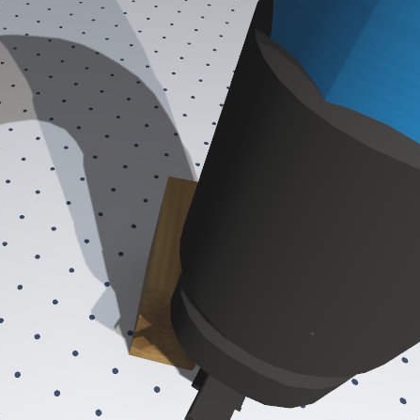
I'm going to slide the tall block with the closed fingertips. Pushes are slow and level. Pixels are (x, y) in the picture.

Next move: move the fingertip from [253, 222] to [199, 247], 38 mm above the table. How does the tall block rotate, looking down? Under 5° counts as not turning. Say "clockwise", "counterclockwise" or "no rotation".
counterclockwise

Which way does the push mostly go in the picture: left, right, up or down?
left
